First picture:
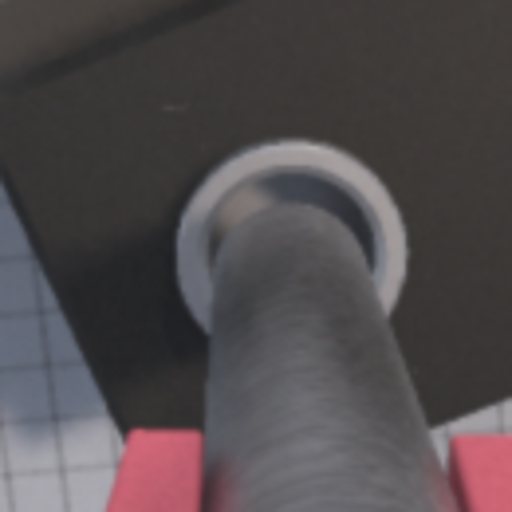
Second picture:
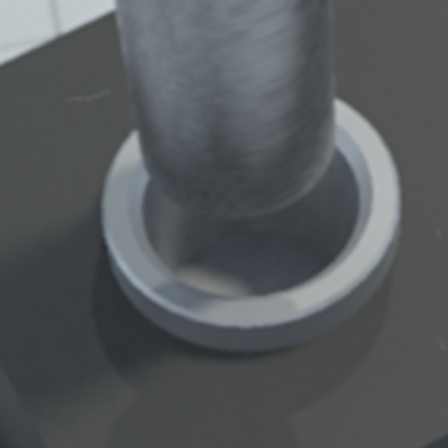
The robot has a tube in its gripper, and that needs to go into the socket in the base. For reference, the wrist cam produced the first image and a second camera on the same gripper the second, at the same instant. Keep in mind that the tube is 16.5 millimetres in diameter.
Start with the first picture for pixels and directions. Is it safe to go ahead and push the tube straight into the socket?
Yes. It's lined up and straight, so slide it straight in.
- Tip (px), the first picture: (290, 279)
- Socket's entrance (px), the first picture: (291, 259)
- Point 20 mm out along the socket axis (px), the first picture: (300, 307)
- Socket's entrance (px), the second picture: (249, 196)
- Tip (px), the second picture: (237, 136)
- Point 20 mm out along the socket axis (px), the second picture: (235, 46)
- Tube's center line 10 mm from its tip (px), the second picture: (229, 59)
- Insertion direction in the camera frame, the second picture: [0.08, 0.40, 0.91]
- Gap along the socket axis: 9 mm
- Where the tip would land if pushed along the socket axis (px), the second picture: (243, 198)
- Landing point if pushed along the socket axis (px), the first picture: (286, 259)
